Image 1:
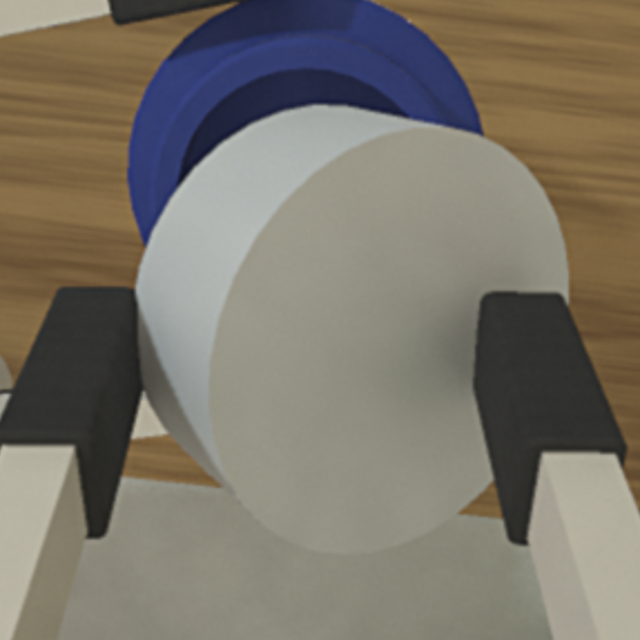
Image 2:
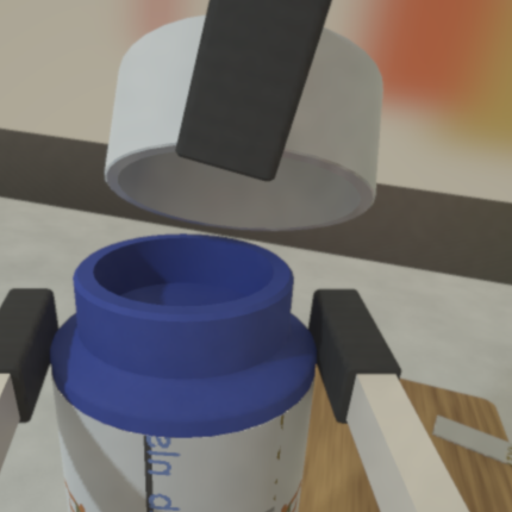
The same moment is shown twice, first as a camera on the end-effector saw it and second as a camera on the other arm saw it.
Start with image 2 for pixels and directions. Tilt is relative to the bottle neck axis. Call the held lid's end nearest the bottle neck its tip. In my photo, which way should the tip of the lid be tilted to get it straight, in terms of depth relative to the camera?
Away from the camera
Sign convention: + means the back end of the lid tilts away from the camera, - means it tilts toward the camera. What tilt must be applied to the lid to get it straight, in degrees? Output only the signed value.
-32
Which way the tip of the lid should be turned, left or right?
It should be turned to the right.
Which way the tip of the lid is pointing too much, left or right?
It points too much to the left.
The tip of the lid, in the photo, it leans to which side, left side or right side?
left
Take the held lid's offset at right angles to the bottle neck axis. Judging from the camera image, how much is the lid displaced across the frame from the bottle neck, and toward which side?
10 mm toward the right
